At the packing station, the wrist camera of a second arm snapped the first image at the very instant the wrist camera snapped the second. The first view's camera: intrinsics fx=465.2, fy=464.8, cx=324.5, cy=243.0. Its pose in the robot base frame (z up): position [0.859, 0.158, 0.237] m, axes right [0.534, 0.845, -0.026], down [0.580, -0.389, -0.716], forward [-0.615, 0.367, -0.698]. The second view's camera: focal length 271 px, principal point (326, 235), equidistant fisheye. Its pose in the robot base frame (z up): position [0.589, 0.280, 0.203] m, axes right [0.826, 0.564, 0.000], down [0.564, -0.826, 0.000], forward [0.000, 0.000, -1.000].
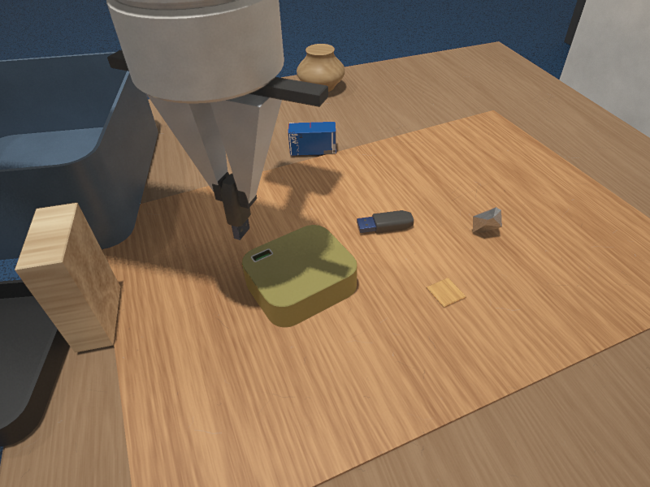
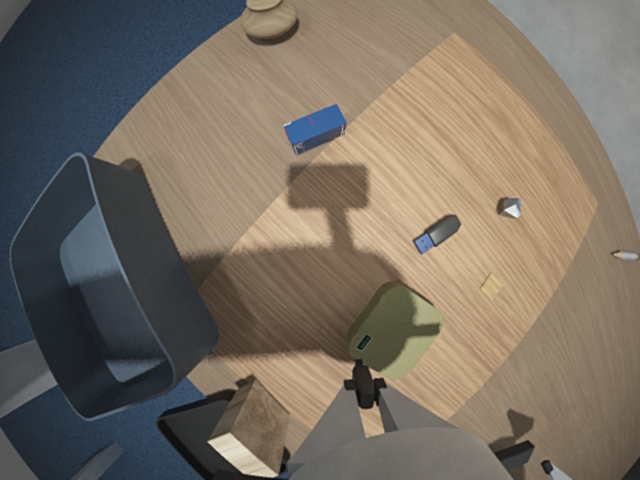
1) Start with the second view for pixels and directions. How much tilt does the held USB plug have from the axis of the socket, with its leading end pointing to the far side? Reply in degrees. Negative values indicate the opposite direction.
0

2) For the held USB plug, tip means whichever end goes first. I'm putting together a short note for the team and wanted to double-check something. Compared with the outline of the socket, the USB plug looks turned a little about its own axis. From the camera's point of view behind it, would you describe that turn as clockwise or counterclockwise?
Counterclockwise

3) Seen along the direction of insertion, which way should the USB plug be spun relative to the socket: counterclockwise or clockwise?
It should be spun clockwise.

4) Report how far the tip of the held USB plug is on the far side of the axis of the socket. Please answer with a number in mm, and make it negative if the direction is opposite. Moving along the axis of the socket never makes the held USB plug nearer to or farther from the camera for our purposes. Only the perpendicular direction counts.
+5.1

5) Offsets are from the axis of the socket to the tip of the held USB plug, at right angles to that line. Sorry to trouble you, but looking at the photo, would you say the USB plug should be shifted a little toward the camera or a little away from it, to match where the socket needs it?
toward

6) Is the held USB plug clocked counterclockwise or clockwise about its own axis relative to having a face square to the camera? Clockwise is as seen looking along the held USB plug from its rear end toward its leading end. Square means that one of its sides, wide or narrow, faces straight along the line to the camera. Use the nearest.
Clockwise
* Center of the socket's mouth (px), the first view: (262, 255)
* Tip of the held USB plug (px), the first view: (242, 233)
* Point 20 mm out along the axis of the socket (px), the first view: (258, 232)
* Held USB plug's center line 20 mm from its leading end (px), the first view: (237, 208)
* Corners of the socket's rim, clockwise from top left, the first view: (251, 256), (268, 249), (272, 253), (255, 261)
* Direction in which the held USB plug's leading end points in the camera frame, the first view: [0.02, 0.72, 0.69]
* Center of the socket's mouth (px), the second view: (364, 342)
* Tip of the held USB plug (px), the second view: (358, 366)
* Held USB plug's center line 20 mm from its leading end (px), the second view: (362, 382)
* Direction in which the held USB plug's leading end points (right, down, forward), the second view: [-0.01, 0.01, 1.00]
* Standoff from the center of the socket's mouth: 23.6 mm
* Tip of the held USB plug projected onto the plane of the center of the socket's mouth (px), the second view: (354, 351)
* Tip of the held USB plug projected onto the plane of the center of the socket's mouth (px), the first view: (247, 260)

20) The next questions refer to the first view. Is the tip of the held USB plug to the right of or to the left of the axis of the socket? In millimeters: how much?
9.7 mm left

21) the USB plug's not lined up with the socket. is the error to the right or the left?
to the left

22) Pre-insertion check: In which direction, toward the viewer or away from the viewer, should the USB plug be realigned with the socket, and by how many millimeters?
Away from the viewer, 1.8 mm

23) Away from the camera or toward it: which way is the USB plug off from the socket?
toward
